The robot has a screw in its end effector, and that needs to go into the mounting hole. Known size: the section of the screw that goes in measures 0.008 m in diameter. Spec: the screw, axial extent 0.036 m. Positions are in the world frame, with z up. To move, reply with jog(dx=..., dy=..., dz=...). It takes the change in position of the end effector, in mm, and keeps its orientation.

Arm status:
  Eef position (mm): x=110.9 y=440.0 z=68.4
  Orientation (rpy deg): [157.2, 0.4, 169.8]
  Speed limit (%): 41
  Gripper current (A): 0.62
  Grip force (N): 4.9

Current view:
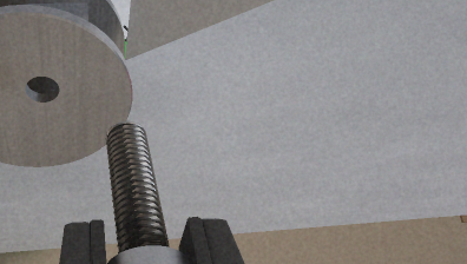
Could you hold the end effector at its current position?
jog(dx=0.0, dy=0.0, dz=0.0)
